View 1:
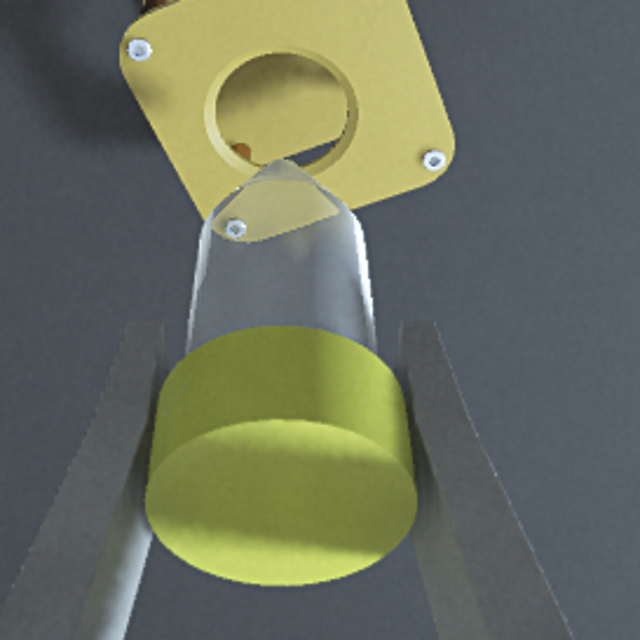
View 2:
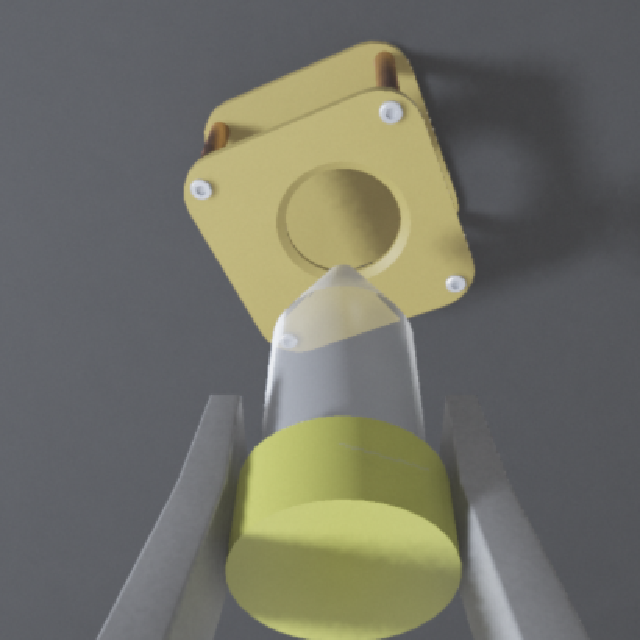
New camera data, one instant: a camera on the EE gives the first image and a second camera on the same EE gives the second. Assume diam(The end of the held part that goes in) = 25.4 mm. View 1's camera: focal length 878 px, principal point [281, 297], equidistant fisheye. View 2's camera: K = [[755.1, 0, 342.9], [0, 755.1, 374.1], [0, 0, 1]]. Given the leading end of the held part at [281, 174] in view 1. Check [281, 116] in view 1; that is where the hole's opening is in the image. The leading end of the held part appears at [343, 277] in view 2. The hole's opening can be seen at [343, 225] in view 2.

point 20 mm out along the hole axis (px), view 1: [281, 167]
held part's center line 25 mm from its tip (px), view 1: [281, 258]
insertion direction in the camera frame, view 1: [0.00, -0.63, 0.78]
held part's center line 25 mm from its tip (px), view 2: [343, 352]
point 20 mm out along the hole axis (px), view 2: [343, 272]
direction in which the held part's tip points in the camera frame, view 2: [0.00, -0.63, 0.77]
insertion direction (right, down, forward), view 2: [0.00, -0.63, 0.77]
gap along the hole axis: 22 mm
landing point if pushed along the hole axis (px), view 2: [343, 225]
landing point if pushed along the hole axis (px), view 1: [281, 116]
